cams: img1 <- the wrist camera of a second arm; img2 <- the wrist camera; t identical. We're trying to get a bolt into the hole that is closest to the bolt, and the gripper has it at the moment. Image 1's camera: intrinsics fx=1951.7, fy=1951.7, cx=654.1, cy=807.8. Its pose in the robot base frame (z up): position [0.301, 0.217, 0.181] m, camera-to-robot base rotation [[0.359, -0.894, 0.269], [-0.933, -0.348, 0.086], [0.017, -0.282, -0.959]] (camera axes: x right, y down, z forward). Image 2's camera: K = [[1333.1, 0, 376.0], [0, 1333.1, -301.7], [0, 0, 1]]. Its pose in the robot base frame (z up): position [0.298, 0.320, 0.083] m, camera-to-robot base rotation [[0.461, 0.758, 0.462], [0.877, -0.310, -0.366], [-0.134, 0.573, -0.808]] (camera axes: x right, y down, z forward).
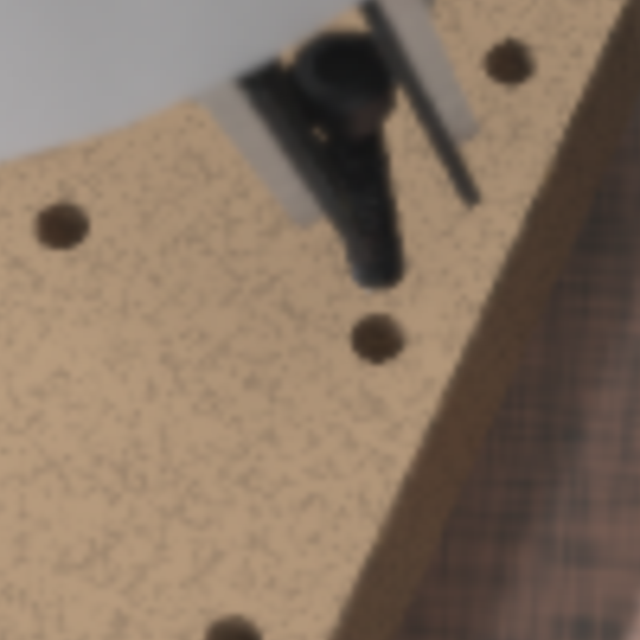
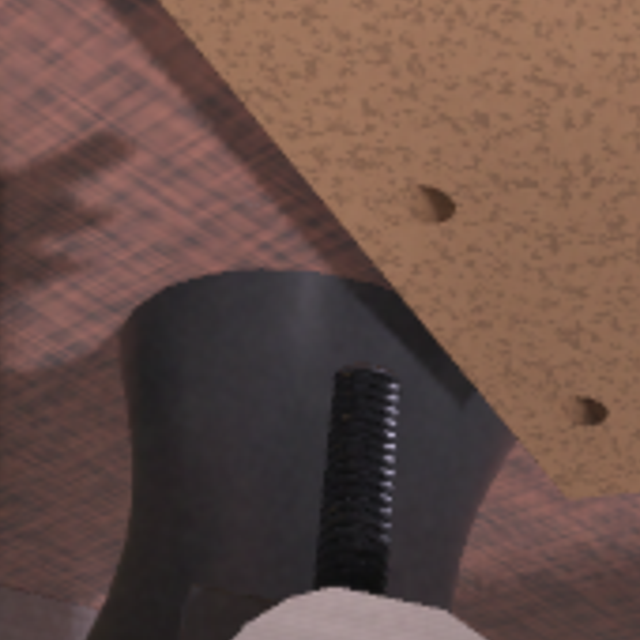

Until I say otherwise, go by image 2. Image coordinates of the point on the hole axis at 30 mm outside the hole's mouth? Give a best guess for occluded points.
(371, 628)

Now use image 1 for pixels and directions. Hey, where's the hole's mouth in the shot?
(378, 338)

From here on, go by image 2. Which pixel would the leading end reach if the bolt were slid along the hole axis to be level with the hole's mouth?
(392, 203)

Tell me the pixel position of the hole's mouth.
(422, 205)

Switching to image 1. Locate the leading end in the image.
(378, 270)

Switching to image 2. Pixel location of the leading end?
(367, 378)

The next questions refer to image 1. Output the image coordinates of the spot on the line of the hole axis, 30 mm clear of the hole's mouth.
(332, 141)

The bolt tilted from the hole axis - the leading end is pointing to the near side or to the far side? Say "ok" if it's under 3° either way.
near side

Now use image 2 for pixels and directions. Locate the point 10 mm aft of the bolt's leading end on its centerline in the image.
(354, 532)

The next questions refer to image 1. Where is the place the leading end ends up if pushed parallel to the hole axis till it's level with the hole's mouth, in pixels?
(396, 355)

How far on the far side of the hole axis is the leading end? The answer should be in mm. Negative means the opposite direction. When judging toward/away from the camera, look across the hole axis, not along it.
-2

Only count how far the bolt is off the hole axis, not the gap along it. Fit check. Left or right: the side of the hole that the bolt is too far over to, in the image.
Right

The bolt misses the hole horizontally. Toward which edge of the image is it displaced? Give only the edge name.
right
